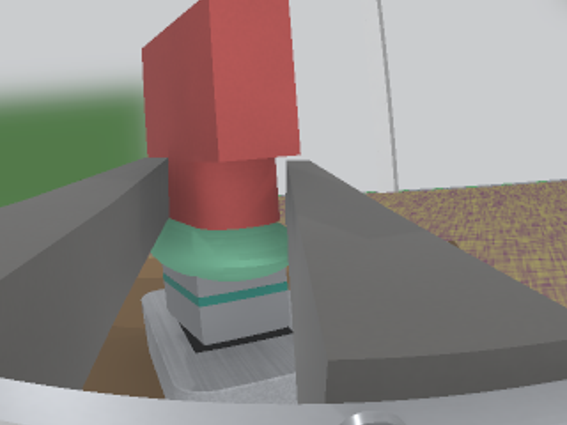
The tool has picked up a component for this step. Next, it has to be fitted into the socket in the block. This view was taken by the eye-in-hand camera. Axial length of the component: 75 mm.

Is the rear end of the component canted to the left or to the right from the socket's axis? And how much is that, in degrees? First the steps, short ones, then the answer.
Lower end at [224, 320]
50 mm back along its center line: [208, 124]
If it were straight, that would be at [203, 124]
The difference has a component of 4.4 px to the right
At about 4.09 px/mm, that's 4.4 / 4.09 = 1.1 mm
Its rear end leans asin(1.1 / 50) = 1° that way, so its lower end points to the left
=> right, 1°
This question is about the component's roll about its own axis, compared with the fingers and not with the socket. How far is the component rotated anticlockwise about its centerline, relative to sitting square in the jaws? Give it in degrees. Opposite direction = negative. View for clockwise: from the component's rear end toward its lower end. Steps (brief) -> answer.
Across its lower end, its midline runs from [185, 328] to [261, 313]
Square in the fingers, that would run from [184, 322] to [265, 318]
So it's rolled about 26° anticlockwise
=> 26
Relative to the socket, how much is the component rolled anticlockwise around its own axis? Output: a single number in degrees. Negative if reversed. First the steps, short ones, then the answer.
Across its lower end, its midline runs from [185, 328] to [261, 313]
Matched to the socket, that would run from [184, 326] to [263, 314]
So it's rolled about 7° anticlockwise
=> 7
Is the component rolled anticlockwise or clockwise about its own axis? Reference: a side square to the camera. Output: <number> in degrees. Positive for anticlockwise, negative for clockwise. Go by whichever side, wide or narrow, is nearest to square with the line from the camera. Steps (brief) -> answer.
Across its lower end, its midline runs from [185, 328] to [261, 313]
Square to the camera, that would run from [183, 323] to [265, 317]
So it's rolled about 20° anticlockwise
=> 20
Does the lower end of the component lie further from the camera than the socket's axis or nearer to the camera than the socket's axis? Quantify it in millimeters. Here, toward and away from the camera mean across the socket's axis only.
nearer, 11.3 mm
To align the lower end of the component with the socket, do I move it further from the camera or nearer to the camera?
further
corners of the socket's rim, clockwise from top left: [172, 311], [254, 297], [295, 332], [195, 353]
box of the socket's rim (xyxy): [172, 297, 295, 353]
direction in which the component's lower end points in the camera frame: [0.07, 1.00, -0.06]
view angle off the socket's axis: 69°
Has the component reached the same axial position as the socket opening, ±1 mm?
no
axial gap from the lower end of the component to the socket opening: 4.8 mm
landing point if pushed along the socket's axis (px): [226, 338]
